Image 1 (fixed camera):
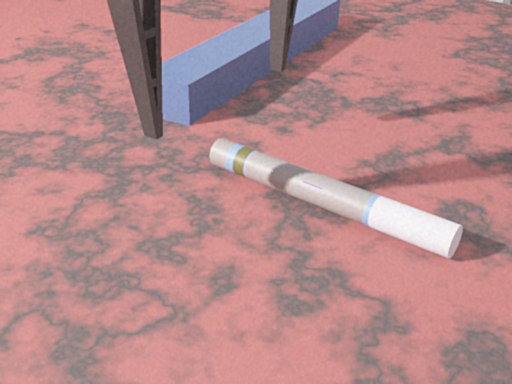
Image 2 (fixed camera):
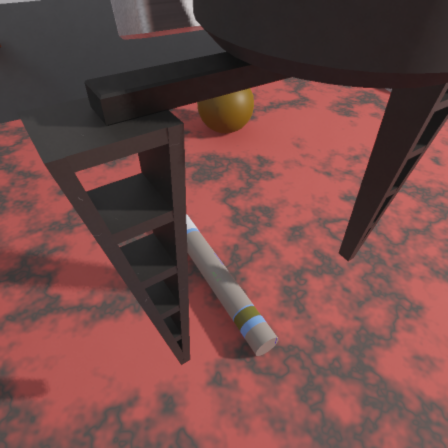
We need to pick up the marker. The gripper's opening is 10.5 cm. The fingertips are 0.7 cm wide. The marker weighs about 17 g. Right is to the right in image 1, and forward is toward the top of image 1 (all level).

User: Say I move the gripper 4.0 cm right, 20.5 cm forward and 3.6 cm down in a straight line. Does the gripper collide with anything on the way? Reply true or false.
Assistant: true
